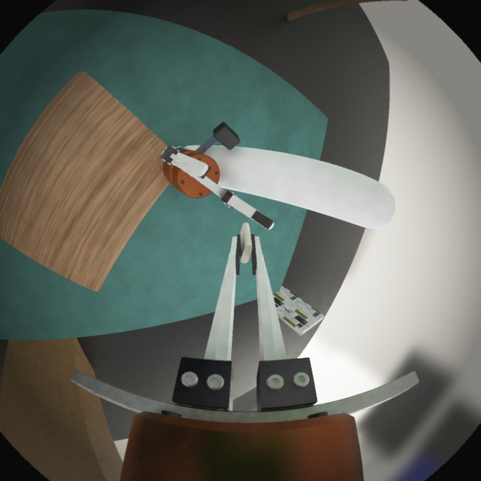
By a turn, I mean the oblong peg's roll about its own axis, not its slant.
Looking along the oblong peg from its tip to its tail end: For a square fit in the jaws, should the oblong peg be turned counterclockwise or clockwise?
clockwise
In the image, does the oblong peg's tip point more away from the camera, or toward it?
away
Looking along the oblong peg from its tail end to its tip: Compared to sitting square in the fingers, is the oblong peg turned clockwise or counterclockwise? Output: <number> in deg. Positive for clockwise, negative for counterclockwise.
16
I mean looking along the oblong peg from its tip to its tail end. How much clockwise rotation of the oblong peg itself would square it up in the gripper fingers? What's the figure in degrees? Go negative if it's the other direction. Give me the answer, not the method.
16
